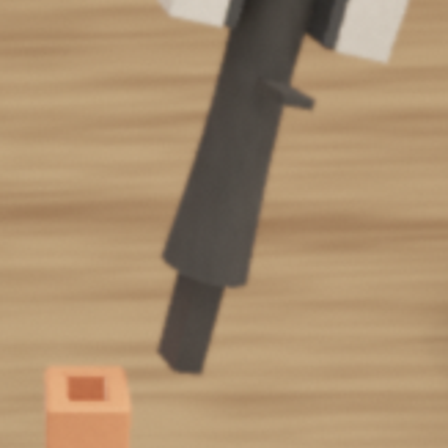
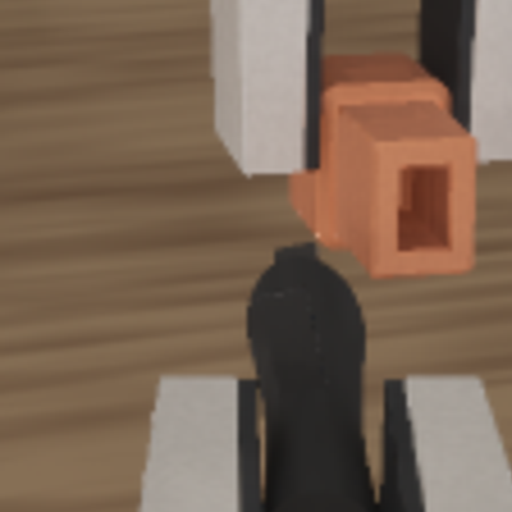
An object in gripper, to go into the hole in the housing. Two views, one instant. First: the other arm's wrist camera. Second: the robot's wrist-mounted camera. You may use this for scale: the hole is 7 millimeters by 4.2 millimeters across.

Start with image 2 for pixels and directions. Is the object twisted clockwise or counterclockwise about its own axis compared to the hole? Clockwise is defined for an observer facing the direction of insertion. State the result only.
counterclockwise
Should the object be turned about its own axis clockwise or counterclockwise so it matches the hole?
clockwise
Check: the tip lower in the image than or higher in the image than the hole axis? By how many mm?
lower, 5 mm
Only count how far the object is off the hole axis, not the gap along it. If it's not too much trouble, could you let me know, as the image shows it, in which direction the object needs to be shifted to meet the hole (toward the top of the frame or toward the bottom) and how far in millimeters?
Toward the top of the frame, 5 mm
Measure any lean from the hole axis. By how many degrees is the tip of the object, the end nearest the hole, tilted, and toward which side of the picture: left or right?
12° to the right
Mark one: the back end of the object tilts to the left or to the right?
left
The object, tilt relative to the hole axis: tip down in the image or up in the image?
up
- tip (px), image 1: [178, 364]
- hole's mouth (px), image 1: [86, 386]
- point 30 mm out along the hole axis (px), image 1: [93, 103]
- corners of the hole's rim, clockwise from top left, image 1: [66, 373], [104, 373], [108, 399], [68, 399]
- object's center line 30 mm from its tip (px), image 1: [251, 89]
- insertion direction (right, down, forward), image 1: [0.00, 0.87, 0.50]
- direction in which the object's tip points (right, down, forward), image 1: [-0.20, 0.88, 0.44]
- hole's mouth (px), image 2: [424, 209]
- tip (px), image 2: [302, 278]
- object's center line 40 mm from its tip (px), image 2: [320, 502]
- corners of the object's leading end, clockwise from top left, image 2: [274, 247], [315, 239], [329, 308], [289, 316]
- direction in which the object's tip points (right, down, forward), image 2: [-0.02, -0.47, 0.88]
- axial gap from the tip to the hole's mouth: 1 mm
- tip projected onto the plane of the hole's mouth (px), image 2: [300, 276]
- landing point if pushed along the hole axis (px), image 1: [178, 368]
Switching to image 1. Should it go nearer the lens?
Yes
